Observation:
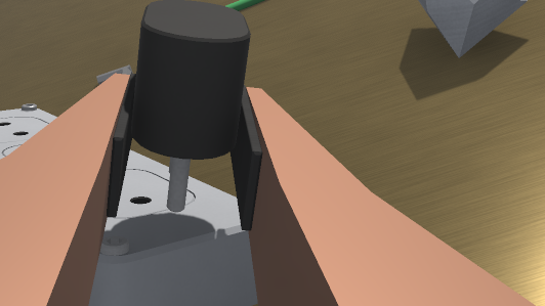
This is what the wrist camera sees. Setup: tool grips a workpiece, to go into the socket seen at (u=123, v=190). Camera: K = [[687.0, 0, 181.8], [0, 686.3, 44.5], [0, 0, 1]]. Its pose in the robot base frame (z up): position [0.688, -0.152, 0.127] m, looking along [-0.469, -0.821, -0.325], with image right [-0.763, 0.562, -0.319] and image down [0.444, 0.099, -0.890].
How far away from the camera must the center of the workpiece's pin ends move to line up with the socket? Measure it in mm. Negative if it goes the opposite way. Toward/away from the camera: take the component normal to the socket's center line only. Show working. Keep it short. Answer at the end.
Tip at (176, 190), socket at (123, 190)
Gap along the axis ≈ 8.6 mm
Pushed straight in, it lands at (176, 223)
Its miss has a component of 32.9 px towards the camera
Scale that way ≈ 1.29 px/mm
Offset = 32.9 / 1.29 = 25.5 mm
Answer: +25.5

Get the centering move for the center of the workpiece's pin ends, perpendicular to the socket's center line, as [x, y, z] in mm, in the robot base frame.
[-1.2, -29.2, -0.5]

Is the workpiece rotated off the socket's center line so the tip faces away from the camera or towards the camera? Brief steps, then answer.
If it were straight, the workpiece would be seen about 71° from end-on
It's seen about 63° from end-on
Its back end leans 71 - 63 = 8° towards the camera, so its tip points away from the camera
Answer: Away

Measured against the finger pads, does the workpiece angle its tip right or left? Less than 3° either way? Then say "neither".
neither

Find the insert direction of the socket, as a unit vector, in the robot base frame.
[0.39, 0.00, -0.92]

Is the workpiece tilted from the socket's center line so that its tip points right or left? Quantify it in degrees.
Left, 5°

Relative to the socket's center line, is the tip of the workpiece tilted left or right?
Left

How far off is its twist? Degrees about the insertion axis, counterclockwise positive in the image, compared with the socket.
-34

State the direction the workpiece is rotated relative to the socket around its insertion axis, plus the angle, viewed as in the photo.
clockwise, 34°
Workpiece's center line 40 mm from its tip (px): (193, 37)
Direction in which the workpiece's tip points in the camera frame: [-0.11, 0.96, 0.25]
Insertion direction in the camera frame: [0.00, 0.99, 0.12]
